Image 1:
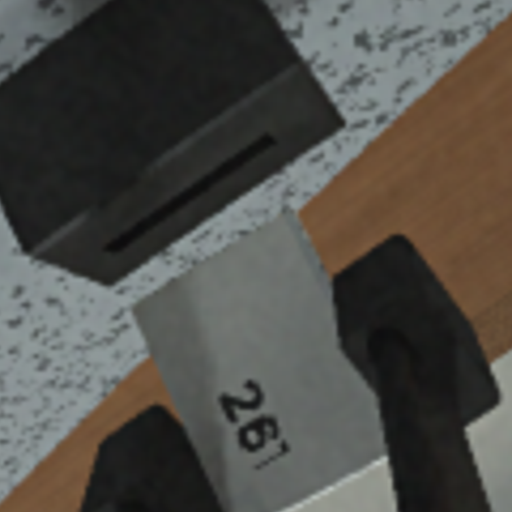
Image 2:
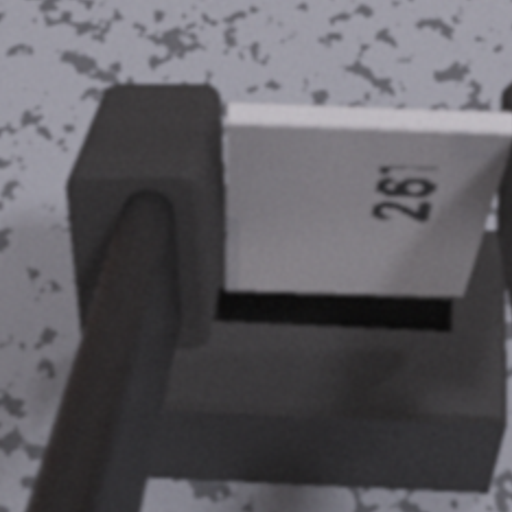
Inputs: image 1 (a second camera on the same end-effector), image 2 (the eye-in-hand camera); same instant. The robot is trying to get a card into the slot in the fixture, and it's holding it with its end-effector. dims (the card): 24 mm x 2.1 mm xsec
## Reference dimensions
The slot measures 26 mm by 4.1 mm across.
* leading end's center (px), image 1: (210, 258)
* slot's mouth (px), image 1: (188, 194)
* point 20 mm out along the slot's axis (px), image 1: (265, 325)
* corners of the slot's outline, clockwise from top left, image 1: (101, 248), (268, 132), (277, 141), (114, 255)
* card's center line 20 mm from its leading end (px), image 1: (280, 401)
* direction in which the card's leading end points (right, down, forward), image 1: [-0.43, -0.88, 0.21]
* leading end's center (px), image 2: (345, 284)
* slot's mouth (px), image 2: (332, 310)
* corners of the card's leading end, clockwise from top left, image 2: (227, 271), (461, 278), (462, 296), (226, 290)
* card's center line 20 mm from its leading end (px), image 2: (360, 188)
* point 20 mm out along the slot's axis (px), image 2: (331, 221)
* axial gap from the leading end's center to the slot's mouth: 9.4 mm
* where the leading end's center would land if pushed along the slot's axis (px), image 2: (345, 322)
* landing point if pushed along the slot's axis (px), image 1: (175, 198)
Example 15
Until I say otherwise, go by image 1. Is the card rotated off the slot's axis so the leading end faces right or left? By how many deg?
right, 4°
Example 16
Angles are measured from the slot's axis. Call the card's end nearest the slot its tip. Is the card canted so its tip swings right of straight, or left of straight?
Right
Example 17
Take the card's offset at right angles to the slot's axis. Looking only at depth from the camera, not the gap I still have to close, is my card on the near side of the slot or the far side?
It's on the near side.
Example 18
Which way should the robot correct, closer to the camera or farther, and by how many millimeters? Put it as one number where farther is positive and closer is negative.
+1.1 mm
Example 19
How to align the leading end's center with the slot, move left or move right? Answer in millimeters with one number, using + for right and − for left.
1.7
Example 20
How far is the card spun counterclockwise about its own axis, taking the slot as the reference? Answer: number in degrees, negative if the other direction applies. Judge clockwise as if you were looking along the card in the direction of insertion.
3
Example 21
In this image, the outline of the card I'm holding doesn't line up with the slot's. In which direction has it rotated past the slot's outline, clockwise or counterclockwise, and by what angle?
Counterclockwise, 3°.
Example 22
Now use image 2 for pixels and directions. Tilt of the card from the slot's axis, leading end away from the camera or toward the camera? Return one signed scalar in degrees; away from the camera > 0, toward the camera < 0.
0
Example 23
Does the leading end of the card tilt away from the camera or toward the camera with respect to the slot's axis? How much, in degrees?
0°
